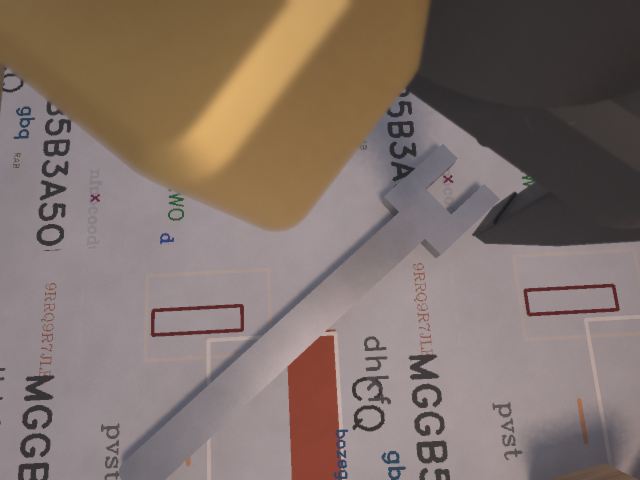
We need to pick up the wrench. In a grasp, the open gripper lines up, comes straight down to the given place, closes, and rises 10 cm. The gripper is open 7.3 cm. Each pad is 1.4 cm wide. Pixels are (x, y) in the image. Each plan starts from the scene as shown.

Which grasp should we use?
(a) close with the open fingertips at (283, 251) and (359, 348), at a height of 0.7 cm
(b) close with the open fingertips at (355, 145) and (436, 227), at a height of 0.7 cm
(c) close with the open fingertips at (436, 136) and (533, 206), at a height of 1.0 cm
(a)

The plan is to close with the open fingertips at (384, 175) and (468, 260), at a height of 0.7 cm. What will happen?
It swings in the fingers, since they grip too far from its center of mass.

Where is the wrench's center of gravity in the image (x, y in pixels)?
(326, 304)

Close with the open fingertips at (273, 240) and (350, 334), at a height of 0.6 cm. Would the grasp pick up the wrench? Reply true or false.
true

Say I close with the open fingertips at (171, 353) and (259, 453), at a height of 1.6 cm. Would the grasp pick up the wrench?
No

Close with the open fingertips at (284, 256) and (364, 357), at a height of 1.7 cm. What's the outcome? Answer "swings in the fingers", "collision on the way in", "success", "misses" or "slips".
misses

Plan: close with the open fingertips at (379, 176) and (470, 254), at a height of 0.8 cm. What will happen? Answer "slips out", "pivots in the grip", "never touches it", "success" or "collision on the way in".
pivots in the grip

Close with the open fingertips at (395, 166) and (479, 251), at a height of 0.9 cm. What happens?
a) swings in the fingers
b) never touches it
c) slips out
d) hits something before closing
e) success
a
